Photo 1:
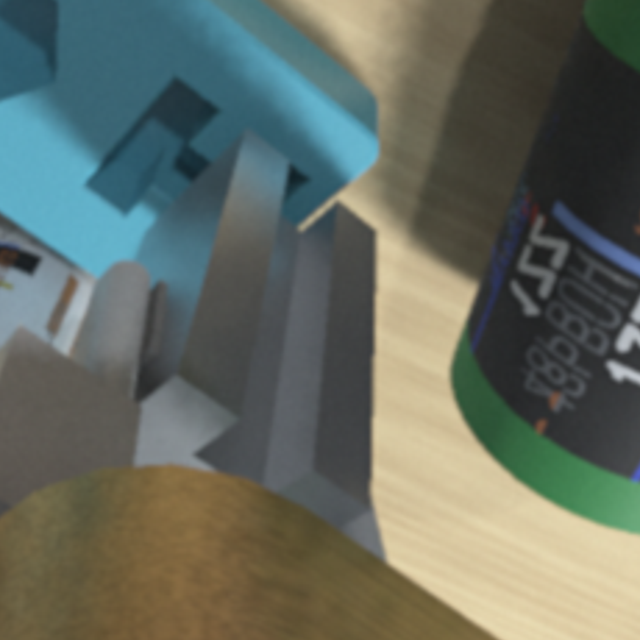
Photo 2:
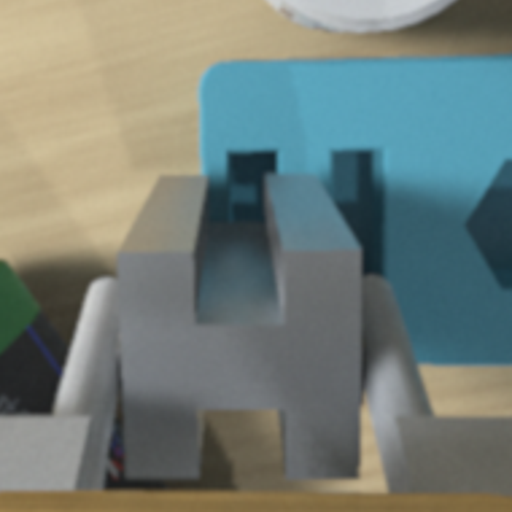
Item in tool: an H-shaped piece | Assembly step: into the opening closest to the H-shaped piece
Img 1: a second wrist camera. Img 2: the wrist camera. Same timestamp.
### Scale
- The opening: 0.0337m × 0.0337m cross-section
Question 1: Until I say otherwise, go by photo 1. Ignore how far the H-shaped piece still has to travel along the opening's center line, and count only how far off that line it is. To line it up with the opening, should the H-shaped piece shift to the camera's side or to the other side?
the camera's side

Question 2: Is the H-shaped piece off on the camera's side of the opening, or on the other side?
the other side

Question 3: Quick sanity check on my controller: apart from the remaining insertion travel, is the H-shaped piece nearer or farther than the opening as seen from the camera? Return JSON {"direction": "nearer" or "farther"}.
{"direction": "farther"}

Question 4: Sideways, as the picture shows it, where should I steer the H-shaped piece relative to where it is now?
Further left

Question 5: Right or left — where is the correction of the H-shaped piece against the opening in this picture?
Left
